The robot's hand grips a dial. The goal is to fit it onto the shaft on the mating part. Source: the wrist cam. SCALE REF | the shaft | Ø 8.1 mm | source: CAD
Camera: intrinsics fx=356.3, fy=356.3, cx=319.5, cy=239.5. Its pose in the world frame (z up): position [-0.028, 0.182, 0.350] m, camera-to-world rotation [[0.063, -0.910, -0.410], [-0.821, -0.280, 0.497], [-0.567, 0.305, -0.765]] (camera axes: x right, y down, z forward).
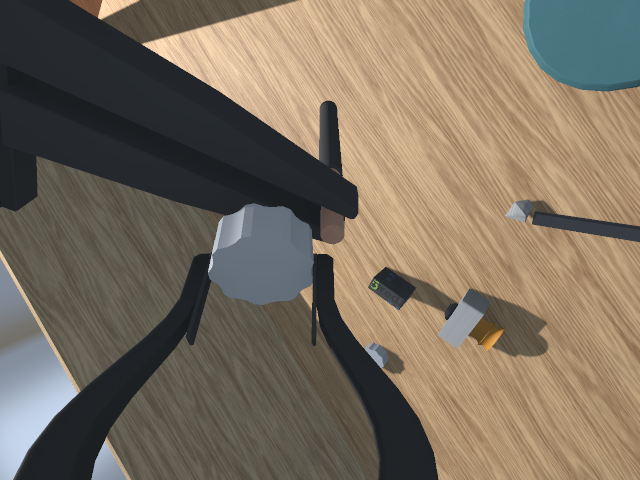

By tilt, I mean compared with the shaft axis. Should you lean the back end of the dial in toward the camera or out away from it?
toward
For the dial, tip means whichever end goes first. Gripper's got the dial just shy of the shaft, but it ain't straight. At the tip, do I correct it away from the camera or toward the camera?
Away
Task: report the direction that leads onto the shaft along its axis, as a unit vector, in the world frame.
[0.26, 0.56, -0.79]
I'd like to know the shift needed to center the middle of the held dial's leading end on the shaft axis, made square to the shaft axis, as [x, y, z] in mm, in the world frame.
[2.3, -18.7, -12.4]
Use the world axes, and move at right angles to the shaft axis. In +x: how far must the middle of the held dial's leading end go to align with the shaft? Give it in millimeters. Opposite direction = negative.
+2
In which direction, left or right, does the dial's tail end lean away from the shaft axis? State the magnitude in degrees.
4 deg right
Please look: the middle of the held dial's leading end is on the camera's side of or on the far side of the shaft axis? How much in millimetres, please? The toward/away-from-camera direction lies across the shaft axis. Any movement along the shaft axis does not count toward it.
3 mm to the far side
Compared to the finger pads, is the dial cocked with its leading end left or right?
Left
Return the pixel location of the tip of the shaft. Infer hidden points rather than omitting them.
[332, 234]
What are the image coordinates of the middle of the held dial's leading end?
[264, 240]
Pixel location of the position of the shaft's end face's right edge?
[344, 235]
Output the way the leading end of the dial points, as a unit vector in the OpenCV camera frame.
[-0.06, -0.71, 0.71]
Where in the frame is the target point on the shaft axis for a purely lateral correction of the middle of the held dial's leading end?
[332, 238]
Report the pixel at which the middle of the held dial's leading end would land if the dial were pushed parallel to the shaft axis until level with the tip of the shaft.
[265, 236]
